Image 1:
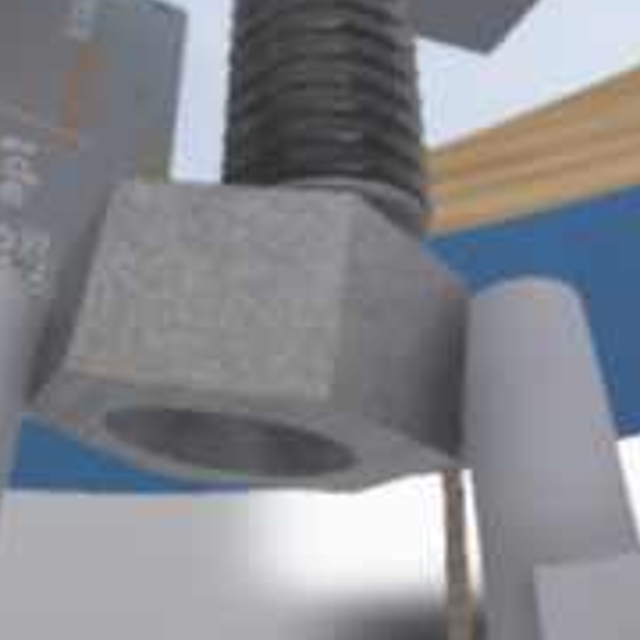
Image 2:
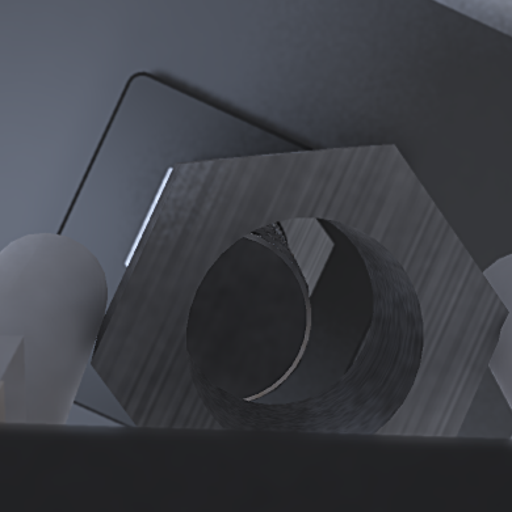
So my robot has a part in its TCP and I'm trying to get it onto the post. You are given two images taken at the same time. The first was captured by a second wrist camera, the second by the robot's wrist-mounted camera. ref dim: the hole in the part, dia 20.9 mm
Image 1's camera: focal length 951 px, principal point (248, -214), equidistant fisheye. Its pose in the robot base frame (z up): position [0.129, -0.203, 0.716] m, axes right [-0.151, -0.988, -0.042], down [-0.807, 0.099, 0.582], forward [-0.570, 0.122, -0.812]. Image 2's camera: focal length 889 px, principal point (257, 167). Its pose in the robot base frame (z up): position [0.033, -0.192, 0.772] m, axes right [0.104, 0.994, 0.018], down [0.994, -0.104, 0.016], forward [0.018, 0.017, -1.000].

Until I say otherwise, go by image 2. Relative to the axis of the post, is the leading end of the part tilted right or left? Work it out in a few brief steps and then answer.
Leading end at (277, 305)
10 mm back along its center line: (293, 323)
If it were straight, that would be at (281, 323)
The difference has a component of 11.8 px right
At about 10.61 px/mm, that's 11.8 / 10.61 = 1.1 mm
Its rear end leans asin(1.1 / 10) = 6° that way, so its leading end points left
Final answer: left
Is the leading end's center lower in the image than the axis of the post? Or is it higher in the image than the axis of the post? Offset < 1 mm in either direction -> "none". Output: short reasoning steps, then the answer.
Leading end at (277, 305), post at (222, 318)
Gap along the axis ≈ 2.2 mm
Pushed straight on, it lands at (276, 302)
Its miss has a component of 15.7 px toward the top of the picture
Scale that way ≈ 9.23 px/mm
Offset = 15.7 / 9.23 = 1.7 mm
Final answer: higher
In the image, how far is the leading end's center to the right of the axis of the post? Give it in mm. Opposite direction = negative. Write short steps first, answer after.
Leading end at (277, 305), post at (222, 318)
Gap along the axis ≈ 2.2 mm
Pushed straight on, it lands at (276, 302)
Its miss has a component of 53.5 px right
Scale that way ≈ 9.28 px/mm
Offset = 53.5 / 9.28 = 5.8 mm
Final answer: 5.8
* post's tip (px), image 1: (324, 241)
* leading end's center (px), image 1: (260, 270)
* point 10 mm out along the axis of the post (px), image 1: (324, 343)
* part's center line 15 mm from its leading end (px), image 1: (232, 424)
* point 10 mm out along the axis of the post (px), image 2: (220, 337)
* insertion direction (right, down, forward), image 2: [-0.02, -0.02, 1.00]
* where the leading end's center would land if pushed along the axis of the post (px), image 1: (260, 249)
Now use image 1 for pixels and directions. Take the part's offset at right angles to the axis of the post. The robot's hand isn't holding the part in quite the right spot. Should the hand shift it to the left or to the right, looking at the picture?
It should shift it to the right.
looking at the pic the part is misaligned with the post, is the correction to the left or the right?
to the right
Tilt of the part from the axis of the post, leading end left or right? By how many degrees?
right, 6 degrees
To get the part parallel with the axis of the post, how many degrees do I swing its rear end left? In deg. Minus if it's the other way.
-6
